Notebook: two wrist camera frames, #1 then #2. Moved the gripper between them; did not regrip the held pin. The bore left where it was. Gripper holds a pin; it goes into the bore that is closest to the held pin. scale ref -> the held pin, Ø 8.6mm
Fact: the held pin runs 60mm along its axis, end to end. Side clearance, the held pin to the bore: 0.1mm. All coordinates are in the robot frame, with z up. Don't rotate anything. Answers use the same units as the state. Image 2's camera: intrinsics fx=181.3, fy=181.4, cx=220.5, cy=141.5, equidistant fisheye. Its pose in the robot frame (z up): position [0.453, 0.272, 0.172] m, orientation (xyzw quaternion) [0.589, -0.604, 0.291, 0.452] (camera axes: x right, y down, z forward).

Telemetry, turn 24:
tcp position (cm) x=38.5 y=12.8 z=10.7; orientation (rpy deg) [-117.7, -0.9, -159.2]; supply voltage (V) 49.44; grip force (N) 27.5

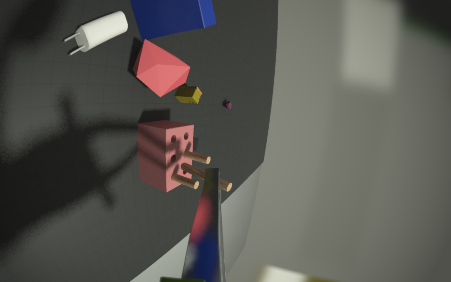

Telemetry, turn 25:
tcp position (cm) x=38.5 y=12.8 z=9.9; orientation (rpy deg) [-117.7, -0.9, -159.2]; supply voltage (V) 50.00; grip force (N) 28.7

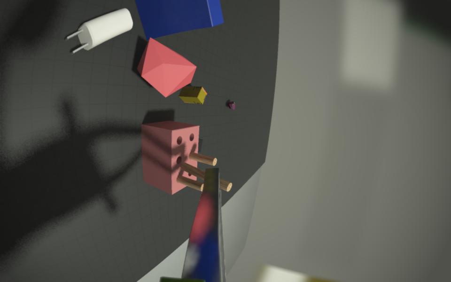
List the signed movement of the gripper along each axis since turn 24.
x=0.0 y=0.0 z=-0.8

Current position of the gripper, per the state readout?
x=38.5 y=12.8 z=9.9
